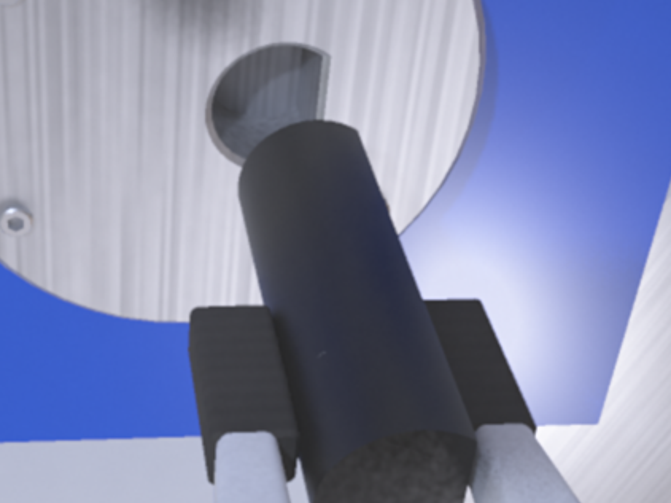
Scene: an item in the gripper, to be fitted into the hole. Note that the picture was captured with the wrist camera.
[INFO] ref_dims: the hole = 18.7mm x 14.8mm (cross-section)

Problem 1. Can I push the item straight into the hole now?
No. Move the item 1.0 mm left and 0.8 mm to the far side. Then push it straight in.
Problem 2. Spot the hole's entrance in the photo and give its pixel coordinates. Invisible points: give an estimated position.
(279,109)
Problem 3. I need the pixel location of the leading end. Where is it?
(309,183)
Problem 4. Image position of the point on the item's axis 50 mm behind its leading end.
(397,462)
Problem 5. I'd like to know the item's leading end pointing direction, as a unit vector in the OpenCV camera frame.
[-0.04, -0.61, 0.80]
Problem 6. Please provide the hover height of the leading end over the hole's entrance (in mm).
20.5 mm
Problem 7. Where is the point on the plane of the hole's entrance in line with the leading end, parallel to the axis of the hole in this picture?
(284,102)
